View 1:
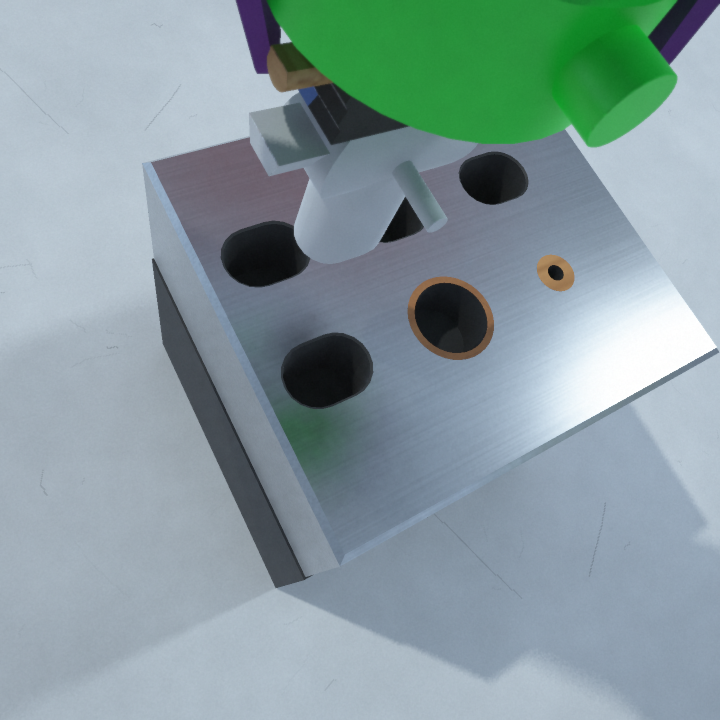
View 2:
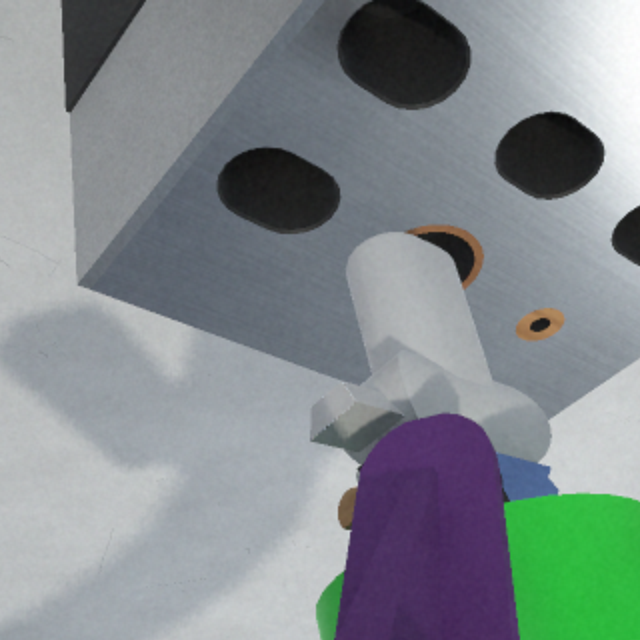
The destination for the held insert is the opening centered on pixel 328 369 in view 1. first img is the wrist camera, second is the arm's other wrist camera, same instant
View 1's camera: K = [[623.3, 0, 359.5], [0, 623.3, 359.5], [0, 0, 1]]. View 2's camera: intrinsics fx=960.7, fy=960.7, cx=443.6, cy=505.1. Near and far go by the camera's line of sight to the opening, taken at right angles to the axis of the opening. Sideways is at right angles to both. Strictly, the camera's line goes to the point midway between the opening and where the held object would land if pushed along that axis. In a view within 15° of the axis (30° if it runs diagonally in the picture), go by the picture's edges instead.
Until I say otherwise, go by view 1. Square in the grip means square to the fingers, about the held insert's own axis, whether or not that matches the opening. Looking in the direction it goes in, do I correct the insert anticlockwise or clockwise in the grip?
clockwise

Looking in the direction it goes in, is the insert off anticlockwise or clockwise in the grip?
anticlockwise

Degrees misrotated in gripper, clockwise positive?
-29°

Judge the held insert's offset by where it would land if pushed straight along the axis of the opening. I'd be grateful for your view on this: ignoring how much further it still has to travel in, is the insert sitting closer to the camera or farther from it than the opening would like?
farther

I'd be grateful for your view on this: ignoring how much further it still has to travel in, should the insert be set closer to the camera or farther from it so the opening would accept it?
closer

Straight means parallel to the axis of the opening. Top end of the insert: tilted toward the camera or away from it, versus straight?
Away

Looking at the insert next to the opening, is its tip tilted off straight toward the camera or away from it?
Its tip is tilted off toward the camera.

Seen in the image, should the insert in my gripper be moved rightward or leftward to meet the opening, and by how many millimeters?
Rightward, 8.9 mm

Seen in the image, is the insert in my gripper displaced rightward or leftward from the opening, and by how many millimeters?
Leftward, 8.9 mm

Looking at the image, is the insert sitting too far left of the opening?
Yes

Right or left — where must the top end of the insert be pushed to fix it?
It must be pushed to the left.

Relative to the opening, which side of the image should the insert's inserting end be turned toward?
Right
